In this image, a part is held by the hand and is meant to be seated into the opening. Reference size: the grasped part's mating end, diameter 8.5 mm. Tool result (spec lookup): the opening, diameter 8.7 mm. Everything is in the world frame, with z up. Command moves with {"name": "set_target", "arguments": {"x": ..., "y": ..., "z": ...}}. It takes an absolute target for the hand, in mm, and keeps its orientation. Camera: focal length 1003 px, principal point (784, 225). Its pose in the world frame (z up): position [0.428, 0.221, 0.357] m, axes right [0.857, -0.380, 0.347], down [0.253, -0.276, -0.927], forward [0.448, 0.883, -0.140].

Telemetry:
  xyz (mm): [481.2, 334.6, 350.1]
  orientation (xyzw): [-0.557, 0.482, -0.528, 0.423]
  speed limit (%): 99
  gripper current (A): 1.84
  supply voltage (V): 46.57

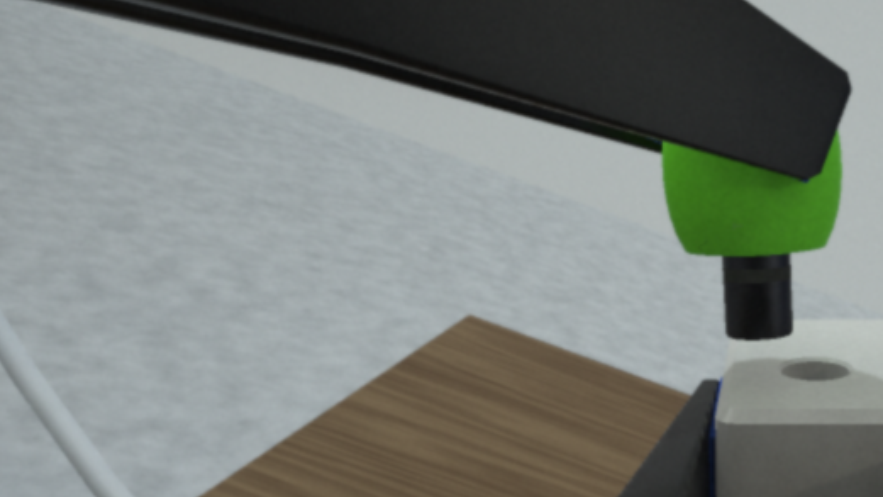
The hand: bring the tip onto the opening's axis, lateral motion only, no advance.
{"name": "set_target", "arguments": {"x": 487.8, "y": 333.2, "z": 352.6}}
